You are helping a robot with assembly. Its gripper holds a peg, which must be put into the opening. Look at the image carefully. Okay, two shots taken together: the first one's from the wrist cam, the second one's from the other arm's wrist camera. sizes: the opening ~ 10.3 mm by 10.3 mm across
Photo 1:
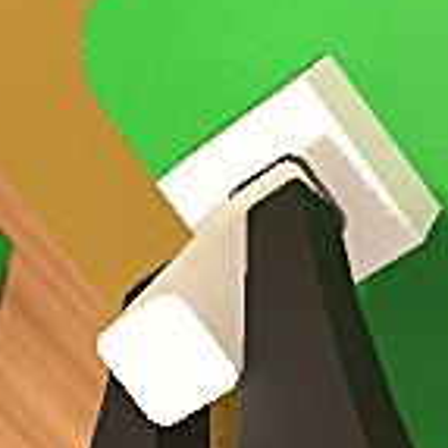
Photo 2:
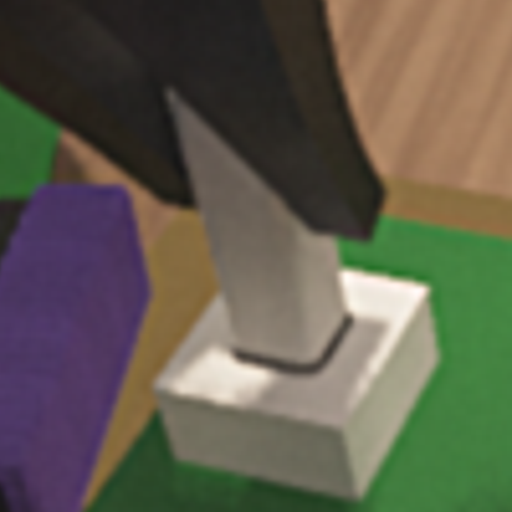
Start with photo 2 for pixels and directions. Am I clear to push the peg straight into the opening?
Yes. It's lined up and straight, so guide it straight in.

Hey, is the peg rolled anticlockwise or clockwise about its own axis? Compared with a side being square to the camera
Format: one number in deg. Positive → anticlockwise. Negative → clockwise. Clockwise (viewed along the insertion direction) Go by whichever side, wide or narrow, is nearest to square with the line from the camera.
-35
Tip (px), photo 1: (284, 215)
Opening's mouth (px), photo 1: (286, 211)
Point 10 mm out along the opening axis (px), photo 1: (257, 246)
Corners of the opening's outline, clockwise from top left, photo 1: (220, 197), (294, 145), (354, 226), (278, 275)
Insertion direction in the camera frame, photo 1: [0.31, -0.35, 0.89]
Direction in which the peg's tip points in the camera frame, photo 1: [0.30, -0.35, 0.89]
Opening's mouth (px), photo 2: (292, 335)
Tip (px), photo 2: (292, 325)
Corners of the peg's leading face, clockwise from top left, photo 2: (271, 286), (354, 303), (314, 365), (229, 347)
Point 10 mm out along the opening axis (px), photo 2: (274, 261)
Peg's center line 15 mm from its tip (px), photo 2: (265, 209)
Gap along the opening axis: 1.5 mm
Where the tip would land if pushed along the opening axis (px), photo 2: (295, 336)
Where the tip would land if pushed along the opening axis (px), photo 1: (288, 210)
